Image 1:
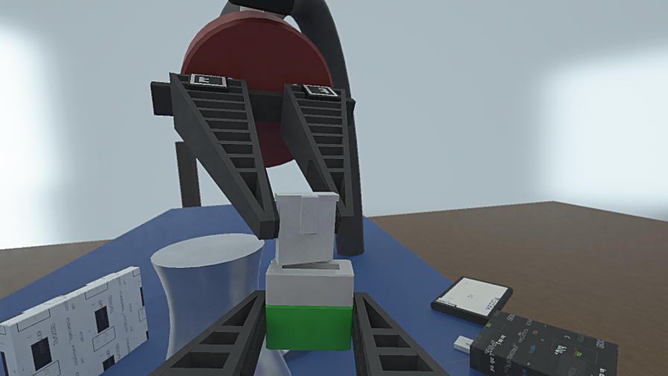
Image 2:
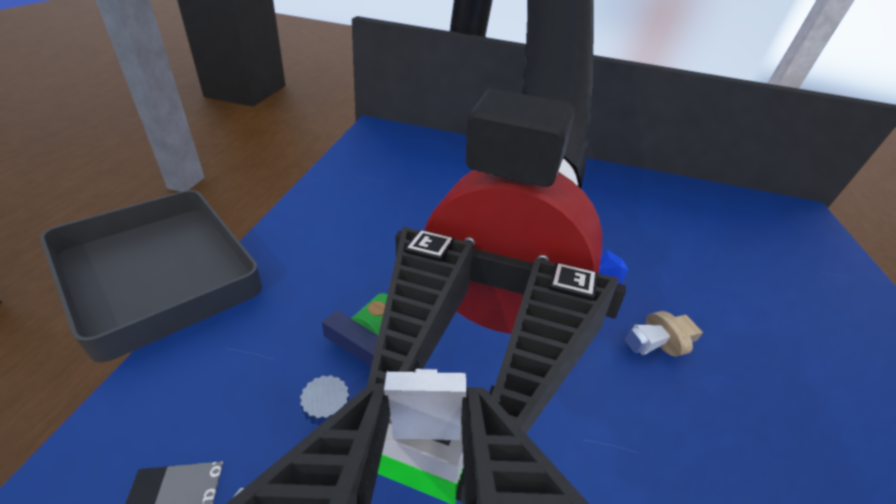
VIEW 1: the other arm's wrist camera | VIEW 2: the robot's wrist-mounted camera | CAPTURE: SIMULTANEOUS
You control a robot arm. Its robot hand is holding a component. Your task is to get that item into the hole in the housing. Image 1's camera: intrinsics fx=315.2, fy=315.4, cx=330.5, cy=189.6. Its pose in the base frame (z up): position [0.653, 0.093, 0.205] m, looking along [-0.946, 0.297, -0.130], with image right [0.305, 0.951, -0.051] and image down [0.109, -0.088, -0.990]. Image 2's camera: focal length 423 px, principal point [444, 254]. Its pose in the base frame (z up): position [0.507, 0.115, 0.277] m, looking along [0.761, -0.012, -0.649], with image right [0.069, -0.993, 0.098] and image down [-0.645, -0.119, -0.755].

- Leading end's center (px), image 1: [304, 261]
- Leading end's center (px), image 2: [426, 431]

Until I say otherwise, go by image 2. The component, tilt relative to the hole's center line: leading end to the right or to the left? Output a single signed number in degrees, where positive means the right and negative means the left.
1

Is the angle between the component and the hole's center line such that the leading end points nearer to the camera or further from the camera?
Nearer

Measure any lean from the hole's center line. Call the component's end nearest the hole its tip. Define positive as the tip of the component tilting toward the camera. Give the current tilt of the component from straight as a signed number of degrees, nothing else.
2
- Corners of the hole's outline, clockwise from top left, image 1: [283, 262], [338, 263], [339, 269], [281, 268]

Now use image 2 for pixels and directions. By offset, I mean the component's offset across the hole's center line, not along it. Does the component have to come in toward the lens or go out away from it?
out
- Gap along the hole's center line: 1.0 mm

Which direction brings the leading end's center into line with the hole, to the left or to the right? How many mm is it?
Left, 1.4 mm

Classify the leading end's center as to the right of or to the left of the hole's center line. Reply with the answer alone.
Right
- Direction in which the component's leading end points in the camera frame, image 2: [-0.01, 0.80, 0.60]

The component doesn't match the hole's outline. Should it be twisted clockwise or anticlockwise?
clockwise

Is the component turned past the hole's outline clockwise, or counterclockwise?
counterclockwise
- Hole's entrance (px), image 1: [310, 266]
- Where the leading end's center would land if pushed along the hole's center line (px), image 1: [304, 264]
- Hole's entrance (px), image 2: [421, 426]
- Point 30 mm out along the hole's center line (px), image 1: [313, 167]
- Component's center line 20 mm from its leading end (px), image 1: [307, 197]
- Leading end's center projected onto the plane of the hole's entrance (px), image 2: [426, 433]
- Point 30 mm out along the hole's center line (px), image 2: [420, 355]

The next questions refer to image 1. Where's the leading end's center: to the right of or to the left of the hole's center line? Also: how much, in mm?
Left, 2.1 mm

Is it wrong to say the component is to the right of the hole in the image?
Yes
